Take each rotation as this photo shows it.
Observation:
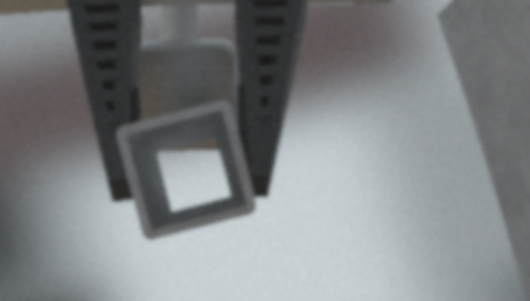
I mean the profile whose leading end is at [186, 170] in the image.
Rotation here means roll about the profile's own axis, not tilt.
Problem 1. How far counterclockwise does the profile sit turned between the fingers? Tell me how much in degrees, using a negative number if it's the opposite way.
13
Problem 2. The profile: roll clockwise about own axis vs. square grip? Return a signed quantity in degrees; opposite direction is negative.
-13
